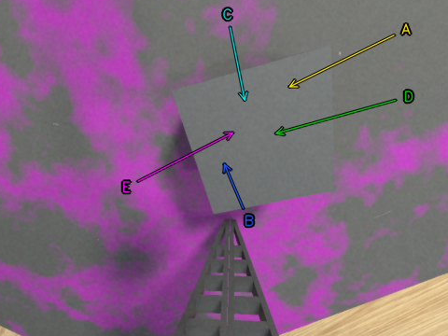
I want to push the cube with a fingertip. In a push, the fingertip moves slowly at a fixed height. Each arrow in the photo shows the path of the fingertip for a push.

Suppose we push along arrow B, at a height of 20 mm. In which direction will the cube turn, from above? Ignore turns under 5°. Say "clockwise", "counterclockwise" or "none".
clockwise
